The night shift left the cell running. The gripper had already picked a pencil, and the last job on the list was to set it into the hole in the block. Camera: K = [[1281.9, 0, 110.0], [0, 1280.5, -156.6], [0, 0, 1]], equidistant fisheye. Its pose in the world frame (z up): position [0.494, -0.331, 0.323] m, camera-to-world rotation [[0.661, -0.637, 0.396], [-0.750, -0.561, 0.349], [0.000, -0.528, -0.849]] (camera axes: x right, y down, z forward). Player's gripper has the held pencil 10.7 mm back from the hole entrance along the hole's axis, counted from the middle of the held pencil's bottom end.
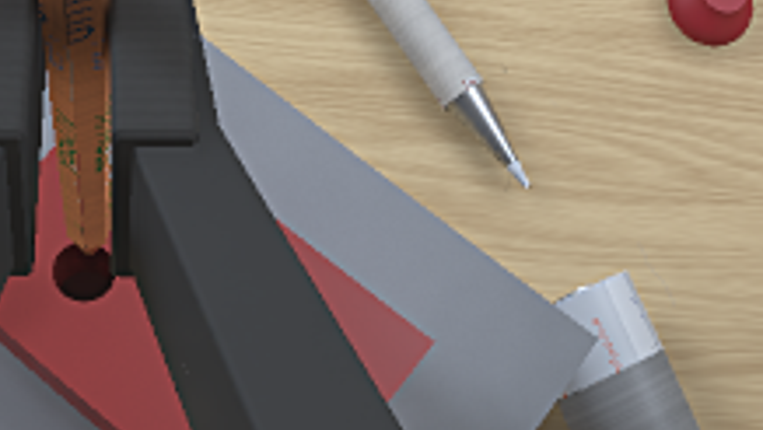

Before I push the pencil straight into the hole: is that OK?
Yes. It's lined up and straight, so push it straight in.
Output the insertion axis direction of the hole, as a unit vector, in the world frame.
[0.00, 0.00, -1.00]
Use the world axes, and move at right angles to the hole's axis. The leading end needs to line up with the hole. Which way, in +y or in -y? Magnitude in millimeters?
0.4 mm +y
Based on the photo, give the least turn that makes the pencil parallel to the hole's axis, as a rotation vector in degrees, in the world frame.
[0, 0, 0]
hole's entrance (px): (84, 271)
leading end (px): (90, 252)
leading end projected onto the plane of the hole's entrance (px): (91, 267)
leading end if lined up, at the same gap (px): (82, 257)
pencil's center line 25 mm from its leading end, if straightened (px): (88, 214)
